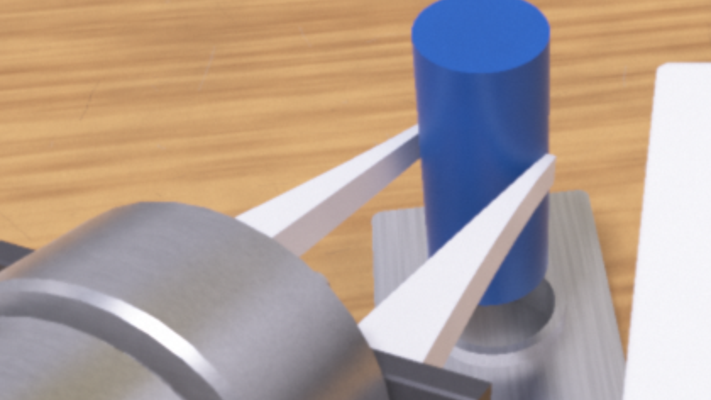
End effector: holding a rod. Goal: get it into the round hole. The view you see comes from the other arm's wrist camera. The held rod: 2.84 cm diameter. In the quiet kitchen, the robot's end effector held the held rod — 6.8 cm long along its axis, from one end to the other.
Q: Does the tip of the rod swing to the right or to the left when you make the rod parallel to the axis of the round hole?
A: right

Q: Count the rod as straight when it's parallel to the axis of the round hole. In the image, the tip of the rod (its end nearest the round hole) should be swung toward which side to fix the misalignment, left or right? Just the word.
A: right

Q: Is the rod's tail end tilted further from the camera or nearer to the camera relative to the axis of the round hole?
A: nearer

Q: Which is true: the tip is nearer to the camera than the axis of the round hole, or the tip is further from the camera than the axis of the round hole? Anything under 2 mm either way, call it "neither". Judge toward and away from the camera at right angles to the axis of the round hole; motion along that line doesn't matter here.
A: nearer

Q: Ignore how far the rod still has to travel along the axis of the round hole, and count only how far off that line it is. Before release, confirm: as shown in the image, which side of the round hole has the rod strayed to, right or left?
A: Left

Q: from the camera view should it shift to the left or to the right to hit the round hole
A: to the right

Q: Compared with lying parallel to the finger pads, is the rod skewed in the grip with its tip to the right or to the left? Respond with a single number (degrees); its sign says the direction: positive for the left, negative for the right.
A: 3
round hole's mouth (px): x=498, y=303
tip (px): x=488, y=261
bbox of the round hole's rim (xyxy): [440, 262, 555, 346]
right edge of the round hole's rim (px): x=555, y=297
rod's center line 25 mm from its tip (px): x=486, y=184
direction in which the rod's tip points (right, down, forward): [-0.08, 0.76, 0.64]
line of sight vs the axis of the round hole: 44°
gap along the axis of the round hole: 18 mm
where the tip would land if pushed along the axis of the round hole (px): x=493, y=314
